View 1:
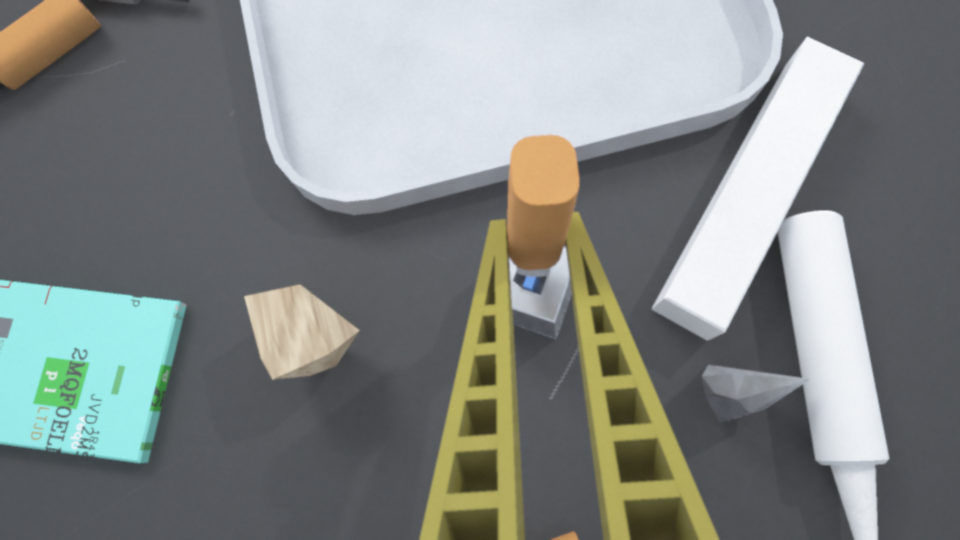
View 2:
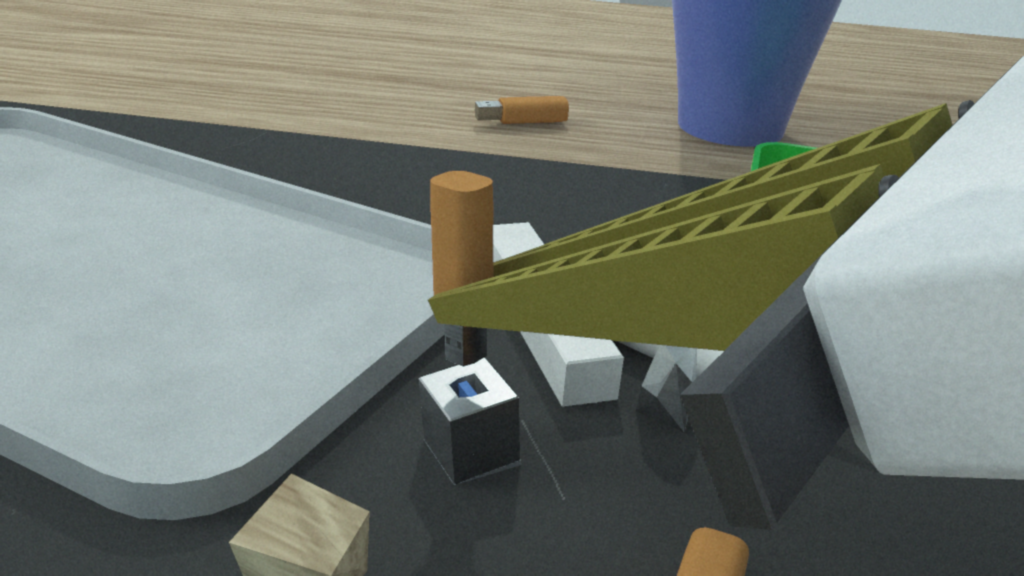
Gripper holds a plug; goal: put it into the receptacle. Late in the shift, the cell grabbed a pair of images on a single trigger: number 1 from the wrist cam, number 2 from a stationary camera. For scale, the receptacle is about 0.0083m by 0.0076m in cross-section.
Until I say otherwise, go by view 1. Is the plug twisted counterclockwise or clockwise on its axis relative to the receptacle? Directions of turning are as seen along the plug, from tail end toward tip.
Counterclockwise
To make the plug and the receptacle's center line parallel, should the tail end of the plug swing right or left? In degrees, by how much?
Left, 6°
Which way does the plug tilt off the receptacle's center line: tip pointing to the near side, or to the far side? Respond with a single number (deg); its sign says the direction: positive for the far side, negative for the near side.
-2
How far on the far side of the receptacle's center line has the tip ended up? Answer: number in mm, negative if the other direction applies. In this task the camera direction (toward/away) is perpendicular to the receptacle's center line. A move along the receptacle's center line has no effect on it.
1.0
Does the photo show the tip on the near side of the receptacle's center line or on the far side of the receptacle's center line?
Far side
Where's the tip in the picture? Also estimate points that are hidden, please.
[531, 260]
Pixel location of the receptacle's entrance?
[531, 274]
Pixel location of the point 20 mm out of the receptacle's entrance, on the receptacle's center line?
[527, 248]
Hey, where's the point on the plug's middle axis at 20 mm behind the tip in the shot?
[536, 227]
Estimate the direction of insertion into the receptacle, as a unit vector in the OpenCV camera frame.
[0.12, 0.28, 0.95]
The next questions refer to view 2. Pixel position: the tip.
[464, 357]
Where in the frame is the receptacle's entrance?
[467, 386]
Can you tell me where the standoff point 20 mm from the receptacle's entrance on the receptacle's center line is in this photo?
[464, 318]
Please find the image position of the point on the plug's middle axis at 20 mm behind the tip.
[463, 282]
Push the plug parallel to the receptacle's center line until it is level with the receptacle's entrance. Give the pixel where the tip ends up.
[465, 384]
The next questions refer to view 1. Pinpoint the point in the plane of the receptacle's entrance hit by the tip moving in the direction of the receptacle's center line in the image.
[532, 270]
